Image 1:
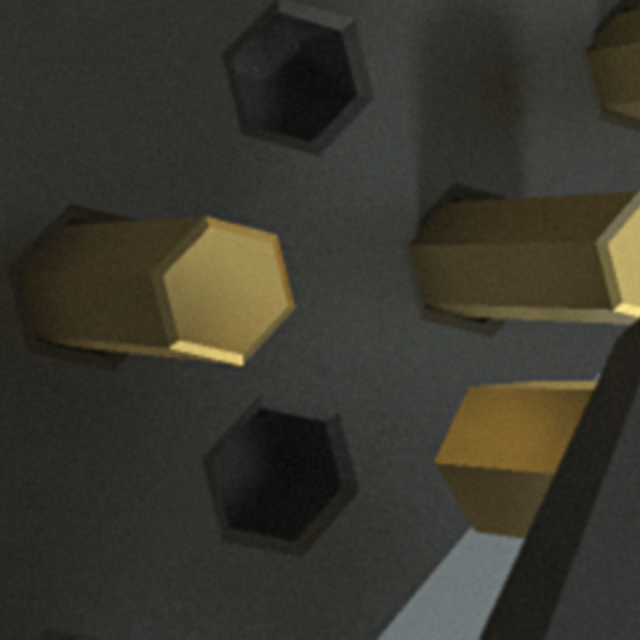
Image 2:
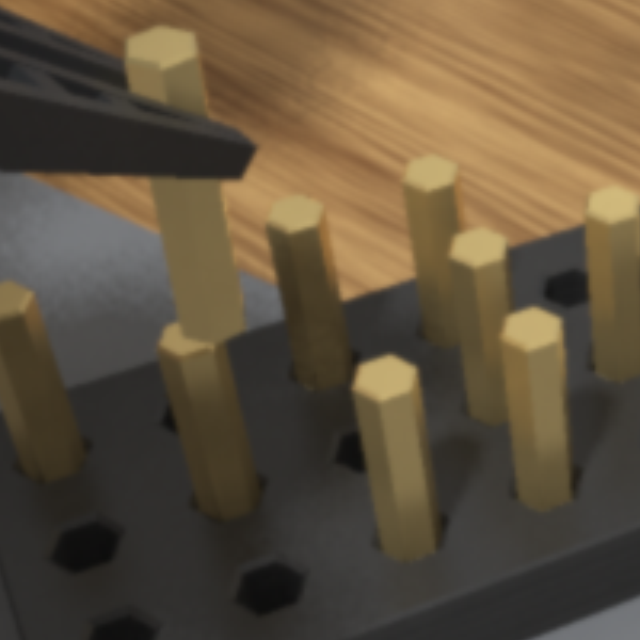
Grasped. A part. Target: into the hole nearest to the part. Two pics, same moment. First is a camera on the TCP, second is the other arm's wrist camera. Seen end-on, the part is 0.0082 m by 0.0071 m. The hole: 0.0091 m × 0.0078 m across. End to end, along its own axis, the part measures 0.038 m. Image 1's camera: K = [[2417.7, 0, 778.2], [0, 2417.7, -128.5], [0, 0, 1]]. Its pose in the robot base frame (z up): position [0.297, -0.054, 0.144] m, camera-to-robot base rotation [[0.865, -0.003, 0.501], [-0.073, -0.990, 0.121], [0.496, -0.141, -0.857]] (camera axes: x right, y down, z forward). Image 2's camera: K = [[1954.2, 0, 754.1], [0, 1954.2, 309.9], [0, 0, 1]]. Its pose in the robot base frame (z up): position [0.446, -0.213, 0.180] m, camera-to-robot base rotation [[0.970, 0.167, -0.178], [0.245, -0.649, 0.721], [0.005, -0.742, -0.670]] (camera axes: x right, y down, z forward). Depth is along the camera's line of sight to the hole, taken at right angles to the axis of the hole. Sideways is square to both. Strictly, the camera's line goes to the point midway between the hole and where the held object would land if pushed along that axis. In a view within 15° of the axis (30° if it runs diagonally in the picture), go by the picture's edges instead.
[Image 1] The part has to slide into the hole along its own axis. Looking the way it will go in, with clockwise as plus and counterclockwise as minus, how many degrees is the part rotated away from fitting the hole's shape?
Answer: -16.2°

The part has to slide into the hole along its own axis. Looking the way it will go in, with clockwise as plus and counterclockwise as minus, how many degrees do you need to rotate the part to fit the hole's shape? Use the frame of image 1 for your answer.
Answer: +16.2°

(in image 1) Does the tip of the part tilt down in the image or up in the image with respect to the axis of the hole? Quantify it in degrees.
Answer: 2.0° down

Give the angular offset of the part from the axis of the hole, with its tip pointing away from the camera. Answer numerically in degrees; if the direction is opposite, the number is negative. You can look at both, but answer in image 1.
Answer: -0.7

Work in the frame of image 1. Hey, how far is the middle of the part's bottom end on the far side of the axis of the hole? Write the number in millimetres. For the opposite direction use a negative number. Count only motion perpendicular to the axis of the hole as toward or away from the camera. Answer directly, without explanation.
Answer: -2.6

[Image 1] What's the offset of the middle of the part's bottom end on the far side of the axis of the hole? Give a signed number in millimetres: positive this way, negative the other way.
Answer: -2.6
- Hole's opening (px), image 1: (281, 475)
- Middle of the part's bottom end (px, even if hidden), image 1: (505, 455)
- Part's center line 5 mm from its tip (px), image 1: (548, 458)
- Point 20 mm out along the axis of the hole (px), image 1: (392, 500)
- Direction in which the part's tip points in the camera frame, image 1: [-0.51, 0.17, 0.84]
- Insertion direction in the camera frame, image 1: [-0.50, 0.14, 0.86]
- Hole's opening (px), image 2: (268, 583)
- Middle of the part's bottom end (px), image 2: (214, 325)
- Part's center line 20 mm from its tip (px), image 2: (187, 185)
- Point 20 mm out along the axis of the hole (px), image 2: (241, 475)
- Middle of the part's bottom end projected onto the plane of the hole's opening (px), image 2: (271, 557)
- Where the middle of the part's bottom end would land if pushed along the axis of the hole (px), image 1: (256, 414)
